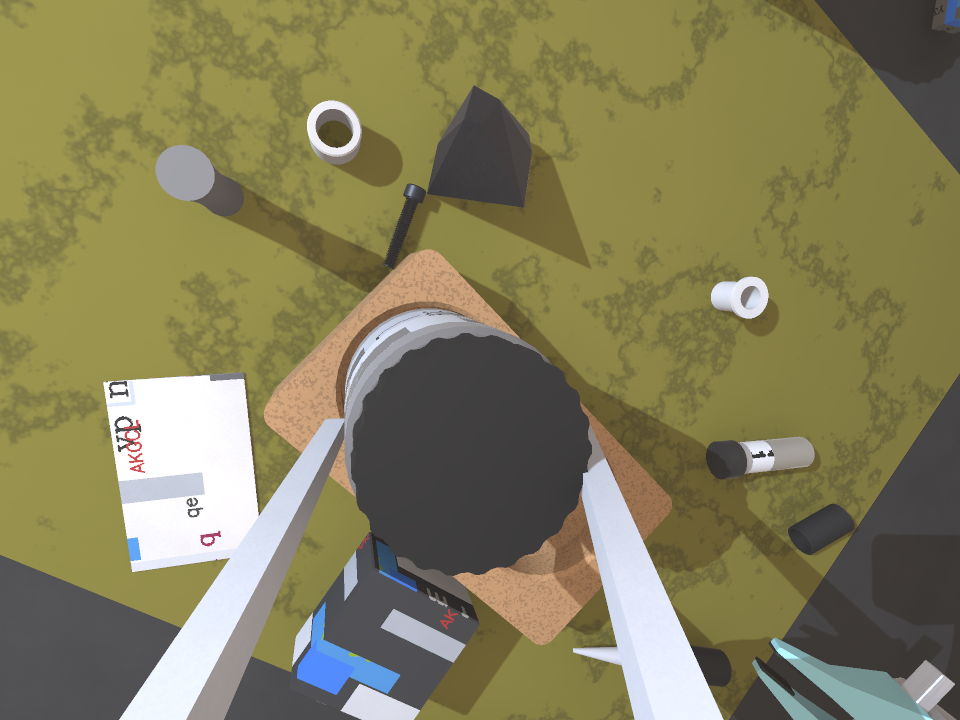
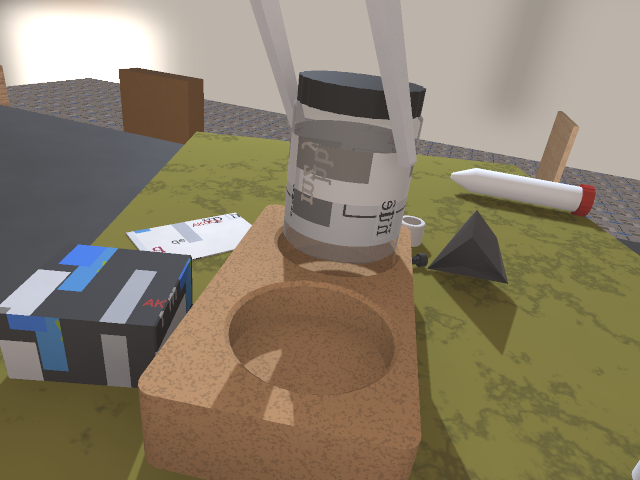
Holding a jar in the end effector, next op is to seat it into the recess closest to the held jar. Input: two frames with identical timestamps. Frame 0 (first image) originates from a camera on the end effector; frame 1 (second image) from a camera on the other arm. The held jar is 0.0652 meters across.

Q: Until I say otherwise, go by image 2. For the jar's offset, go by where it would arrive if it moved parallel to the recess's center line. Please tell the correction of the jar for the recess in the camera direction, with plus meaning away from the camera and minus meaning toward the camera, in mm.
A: -0.9 mm

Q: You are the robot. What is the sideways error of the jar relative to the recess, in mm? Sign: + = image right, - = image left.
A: +0.9 mm
